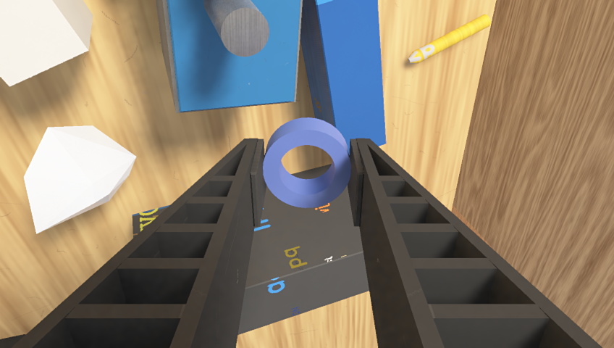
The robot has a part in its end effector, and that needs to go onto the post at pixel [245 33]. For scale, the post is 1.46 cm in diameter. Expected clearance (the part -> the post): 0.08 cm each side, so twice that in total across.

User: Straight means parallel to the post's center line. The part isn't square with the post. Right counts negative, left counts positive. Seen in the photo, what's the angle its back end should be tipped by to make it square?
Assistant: -19°

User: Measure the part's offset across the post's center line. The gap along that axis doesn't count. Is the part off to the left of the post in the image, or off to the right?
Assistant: It's off to the right.

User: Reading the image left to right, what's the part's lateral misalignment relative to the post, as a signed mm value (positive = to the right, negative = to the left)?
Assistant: +10.5 mm

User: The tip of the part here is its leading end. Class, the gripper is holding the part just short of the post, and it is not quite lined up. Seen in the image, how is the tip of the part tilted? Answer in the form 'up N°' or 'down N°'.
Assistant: down 9°

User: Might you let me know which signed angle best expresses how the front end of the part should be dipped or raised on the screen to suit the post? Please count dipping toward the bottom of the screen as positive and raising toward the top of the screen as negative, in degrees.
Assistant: -9°

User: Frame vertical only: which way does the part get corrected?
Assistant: Toward the top

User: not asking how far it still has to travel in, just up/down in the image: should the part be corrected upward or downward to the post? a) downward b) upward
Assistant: b

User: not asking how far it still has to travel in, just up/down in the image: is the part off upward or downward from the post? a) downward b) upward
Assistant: a
